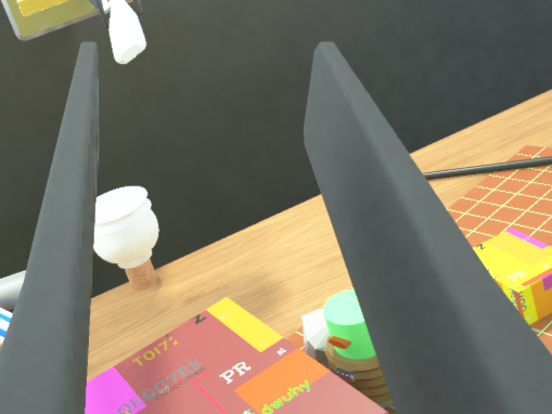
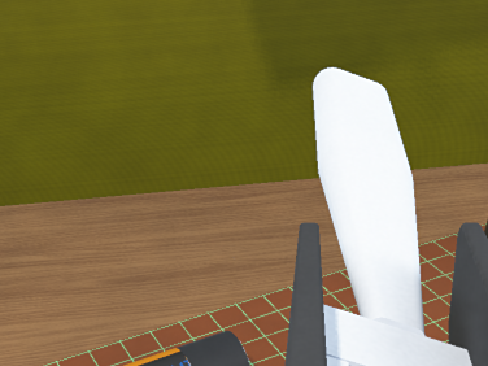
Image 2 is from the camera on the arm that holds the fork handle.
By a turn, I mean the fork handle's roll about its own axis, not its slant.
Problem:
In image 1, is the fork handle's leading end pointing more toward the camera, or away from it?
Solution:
Toward

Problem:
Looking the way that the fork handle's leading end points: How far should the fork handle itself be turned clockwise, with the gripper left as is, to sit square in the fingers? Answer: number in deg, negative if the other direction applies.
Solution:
-20

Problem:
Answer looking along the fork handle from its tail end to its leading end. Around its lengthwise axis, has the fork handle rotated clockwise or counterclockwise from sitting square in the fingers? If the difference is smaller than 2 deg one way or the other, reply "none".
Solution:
Clockwise

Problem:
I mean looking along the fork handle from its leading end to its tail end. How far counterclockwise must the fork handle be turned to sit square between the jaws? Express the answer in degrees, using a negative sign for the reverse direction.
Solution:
-20
